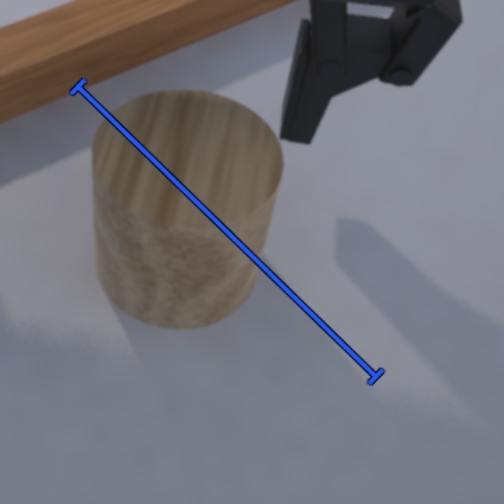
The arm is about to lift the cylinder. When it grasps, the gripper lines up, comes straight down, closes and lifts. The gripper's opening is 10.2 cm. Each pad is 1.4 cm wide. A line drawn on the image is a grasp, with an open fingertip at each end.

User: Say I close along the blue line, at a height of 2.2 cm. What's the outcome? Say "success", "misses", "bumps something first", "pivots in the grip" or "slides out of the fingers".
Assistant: success
